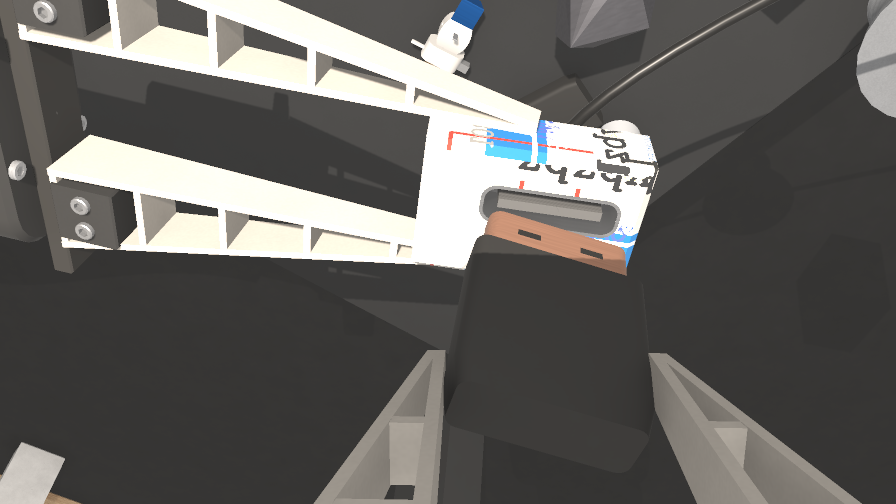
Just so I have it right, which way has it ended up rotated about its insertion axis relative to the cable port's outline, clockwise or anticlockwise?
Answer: Clockwise
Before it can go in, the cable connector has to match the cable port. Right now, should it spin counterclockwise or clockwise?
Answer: counterclockwise
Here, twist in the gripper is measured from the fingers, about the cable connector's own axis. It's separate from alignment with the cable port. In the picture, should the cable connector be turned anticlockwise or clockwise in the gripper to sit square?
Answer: anticlockwise
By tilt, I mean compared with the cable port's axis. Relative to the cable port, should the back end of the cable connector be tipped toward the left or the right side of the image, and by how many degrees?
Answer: Toward the right side, 4 degrees
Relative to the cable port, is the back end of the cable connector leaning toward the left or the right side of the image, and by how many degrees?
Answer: Toward the left side, 4 degrees
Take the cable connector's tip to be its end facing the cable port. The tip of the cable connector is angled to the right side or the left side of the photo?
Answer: It is angled to the right side.
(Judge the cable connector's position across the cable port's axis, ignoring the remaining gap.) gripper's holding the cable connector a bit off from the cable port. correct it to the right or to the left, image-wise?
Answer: to the left
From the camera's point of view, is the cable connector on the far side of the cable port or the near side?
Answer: The near side
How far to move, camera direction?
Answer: 2.1 mm away from the camera.
